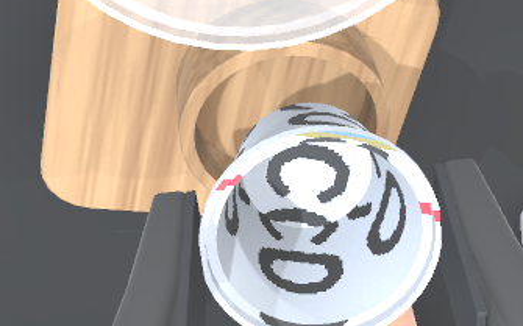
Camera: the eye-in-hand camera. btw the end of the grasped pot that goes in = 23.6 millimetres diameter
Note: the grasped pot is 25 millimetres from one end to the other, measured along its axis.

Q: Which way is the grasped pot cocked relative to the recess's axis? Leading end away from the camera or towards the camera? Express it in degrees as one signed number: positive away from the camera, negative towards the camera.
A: +15.5
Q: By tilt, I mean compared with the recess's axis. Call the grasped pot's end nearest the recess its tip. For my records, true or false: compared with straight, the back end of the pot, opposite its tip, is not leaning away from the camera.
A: True
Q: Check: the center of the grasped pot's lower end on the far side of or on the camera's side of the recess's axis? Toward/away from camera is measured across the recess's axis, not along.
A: far side
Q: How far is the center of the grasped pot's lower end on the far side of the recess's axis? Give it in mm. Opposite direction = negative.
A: +4
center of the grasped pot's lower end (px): (307, 168)
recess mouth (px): (287, 132)
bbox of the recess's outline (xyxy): [194, 55, 376, 201]
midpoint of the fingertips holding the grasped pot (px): (320, 219)
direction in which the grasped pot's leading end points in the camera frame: [-0.15, -0.37, 0.92]
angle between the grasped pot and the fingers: 10.2°
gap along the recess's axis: 6 mm
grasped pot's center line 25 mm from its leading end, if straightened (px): (331, 276)
